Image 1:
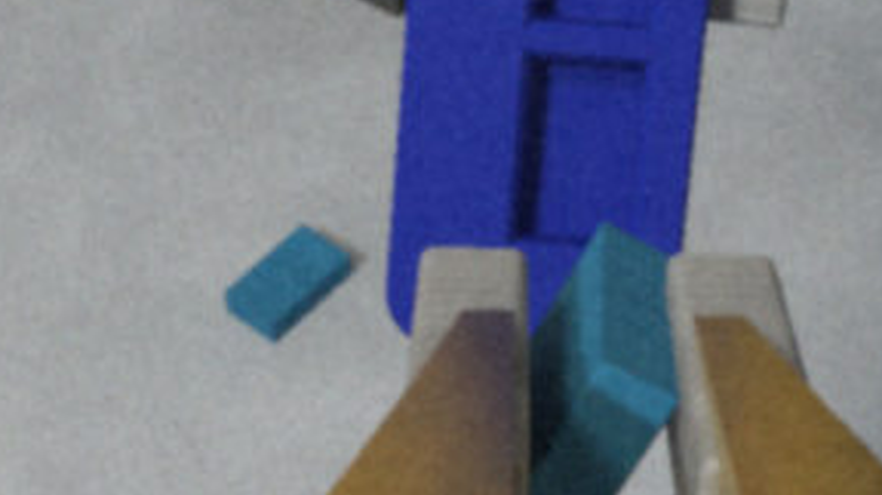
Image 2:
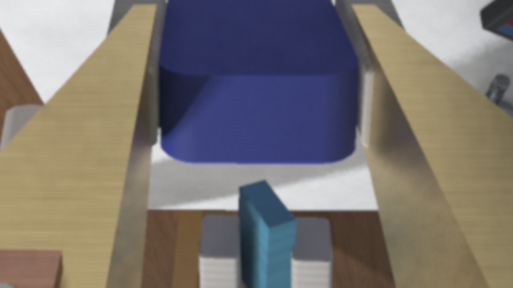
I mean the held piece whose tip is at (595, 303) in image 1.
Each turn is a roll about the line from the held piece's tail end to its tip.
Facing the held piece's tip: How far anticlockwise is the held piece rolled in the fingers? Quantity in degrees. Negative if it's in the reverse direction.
28
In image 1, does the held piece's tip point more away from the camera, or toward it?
Away
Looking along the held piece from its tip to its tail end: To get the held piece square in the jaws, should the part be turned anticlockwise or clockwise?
Clockwise
